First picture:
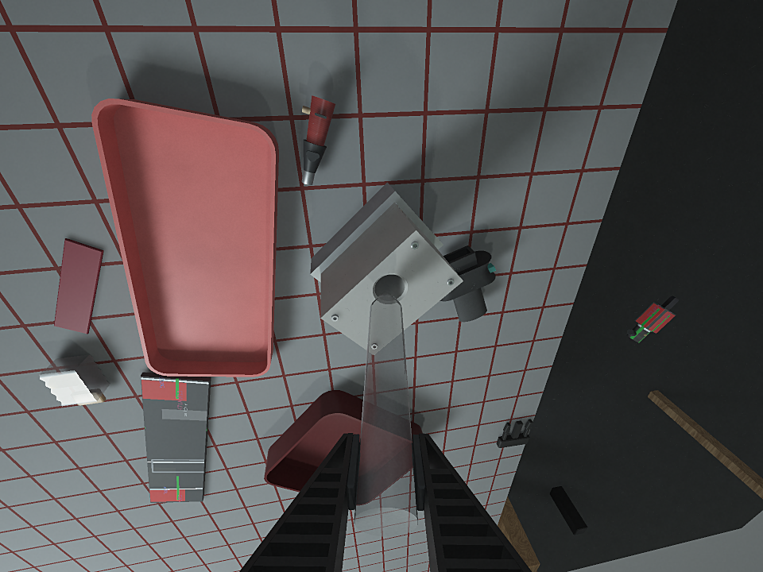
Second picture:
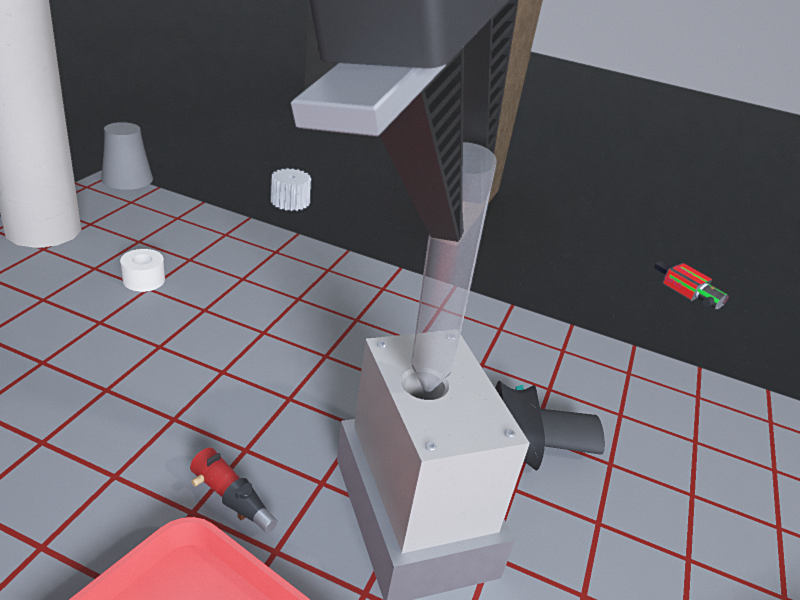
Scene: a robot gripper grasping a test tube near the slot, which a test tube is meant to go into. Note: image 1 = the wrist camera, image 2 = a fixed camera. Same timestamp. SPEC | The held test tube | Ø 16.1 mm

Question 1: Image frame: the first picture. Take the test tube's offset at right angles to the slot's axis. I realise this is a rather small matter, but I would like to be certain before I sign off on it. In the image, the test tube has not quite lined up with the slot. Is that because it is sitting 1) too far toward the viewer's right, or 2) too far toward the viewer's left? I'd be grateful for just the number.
2
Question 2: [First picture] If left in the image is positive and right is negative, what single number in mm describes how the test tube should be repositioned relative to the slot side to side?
-3.1 mm
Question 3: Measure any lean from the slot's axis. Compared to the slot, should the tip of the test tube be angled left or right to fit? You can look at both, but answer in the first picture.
Left.
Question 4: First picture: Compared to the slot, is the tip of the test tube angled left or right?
Right.
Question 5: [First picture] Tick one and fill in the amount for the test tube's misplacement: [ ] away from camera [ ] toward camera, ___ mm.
Away from camera, 1.4 mm
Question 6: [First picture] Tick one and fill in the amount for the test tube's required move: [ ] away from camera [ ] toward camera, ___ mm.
Toward camera, 1.4 mm
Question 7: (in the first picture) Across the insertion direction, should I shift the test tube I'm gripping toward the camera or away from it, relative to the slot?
I should shift it toward the camera.
